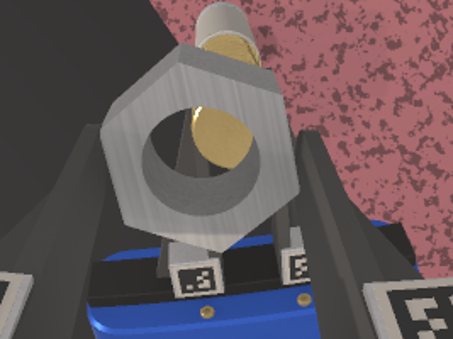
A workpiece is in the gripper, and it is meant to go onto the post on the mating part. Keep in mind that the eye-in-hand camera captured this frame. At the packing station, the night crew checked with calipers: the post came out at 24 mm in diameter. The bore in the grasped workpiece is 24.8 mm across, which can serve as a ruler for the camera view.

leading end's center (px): [201, 130]
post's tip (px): [235, 129]
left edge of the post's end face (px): [194, 132]
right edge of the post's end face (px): [277, 127]
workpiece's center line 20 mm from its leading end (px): [200, 162]
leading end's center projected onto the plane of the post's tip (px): [202, 112]
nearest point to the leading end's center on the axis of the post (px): [238, 149]
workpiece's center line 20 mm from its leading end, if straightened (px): [201, 163]

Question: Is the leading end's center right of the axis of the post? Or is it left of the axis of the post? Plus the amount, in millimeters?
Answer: left, 9 mm

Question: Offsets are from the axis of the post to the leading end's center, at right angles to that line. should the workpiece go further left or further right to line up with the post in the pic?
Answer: further right

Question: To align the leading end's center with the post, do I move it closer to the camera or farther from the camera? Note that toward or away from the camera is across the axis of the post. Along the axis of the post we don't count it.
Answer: farther

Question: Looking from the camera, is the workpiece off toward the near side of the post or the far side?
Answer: Near side

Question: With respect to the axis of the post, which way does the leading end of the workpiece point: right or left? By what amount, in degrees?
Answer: 0°
